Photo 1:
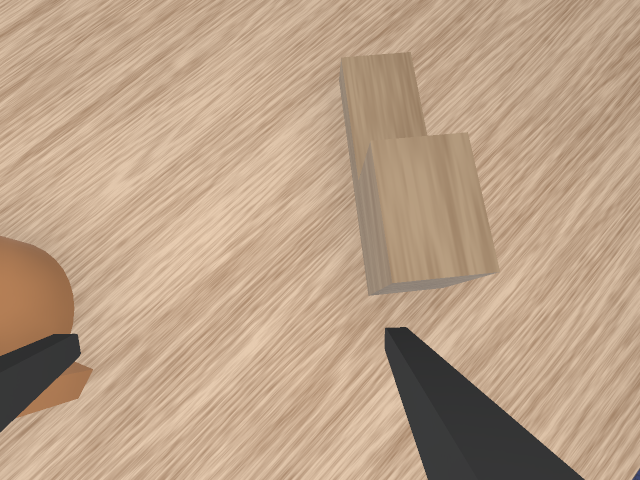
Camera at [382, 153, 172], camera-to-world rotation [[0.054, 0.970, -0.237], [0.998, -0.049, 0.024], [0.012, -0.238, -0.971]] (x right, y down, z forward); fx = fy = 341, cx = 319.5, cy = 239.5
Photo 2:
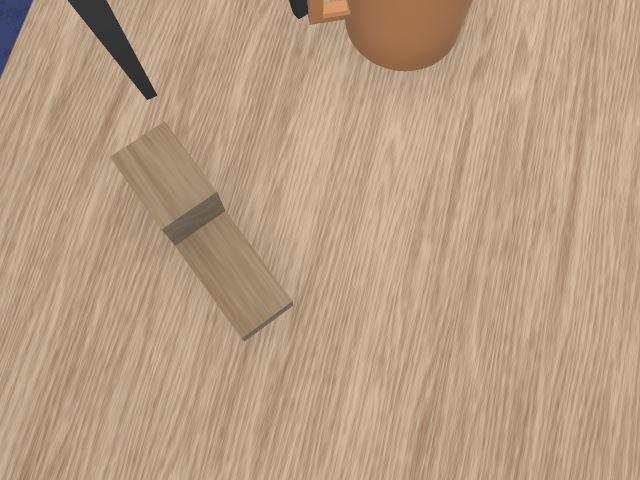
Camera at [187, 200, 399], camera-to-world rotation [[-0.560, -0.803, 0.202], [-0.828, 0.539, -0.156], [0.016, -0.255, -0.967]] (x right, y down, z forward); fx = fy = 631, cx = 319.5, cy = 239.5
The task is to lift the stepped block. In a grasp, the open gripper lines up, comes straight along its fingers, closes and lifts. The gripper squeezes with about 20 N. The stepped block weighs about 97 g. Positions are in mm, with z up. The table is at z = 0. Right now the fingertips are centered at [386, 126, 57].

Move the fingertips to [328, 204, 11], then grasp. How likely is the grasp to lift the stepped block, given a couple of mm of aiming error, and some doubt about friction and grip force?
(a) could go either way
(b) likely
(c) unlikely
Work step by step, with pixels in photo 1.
Open fingertips: [313, 208] and [508, 206]
Their height above the table: 11 mm
Way in: clear.
The fingers overlap it by 51 mm from their tips.
Width at the pads: 40 mm
Once gripped, the pads press on it head-on.
Weight: about 97 g
Center of mass: [401, 190]
The pads can hold that.
Answer: b

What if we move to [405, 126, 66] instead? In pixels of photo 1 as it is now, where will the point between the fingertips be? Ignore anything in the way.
[225, 412]

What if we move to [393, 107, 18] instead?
[209, 356]

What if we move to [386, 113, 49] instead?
[200, 341]
